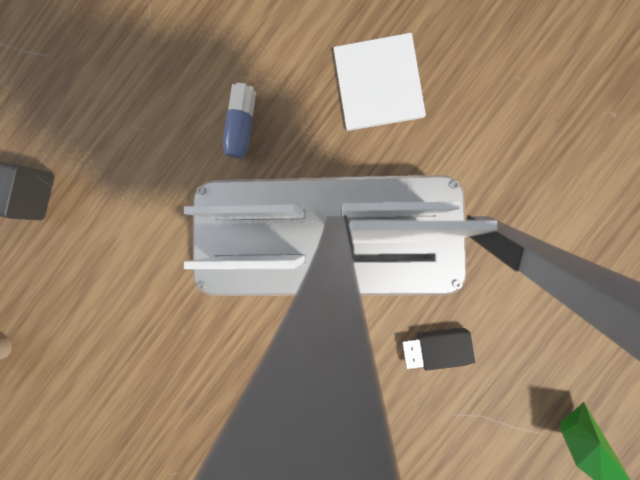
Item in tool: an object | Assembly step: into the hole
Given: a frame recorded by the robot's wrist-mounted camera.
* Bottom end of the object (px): (389, 239)
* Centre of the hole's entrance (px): (388, 258)
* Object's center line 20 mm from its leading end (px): (400, 235)
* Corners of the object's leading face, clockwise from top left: (342, 236), (435, 236), (435, 243), (342, 243)
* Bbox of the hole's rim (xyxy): [342, 253, 435, 262]
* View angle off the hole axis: 11°
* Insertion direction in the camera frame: [0.05, 0.03, 1.00]
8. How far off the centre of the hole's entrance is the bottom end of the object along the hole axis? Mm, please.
Hard to tell when looking along the axis: probably 0 to 6 mm. A look from the side would settle it.
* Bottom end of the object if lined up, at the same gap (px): (389, 258)
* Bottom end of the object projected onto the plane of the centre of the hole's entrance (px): (387, 239)
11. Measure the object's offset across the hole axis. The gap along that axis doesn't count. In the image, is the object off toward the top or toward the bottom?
Top
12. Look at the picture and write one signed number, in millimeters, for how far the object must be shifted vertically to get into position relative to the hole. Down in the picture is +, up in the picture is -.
+8.8 mm
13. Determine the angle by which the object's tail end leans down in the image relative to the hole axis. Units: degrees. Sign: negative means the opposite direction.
-6
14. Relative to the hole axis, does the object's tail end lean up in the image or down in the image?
Up
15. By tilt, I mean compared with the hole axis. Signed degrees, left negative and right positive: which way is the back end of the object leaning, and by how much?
+3°
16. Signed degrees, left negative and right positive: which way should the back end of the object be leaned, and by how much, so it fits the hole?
-3°
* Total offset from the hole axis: 8.8 mm
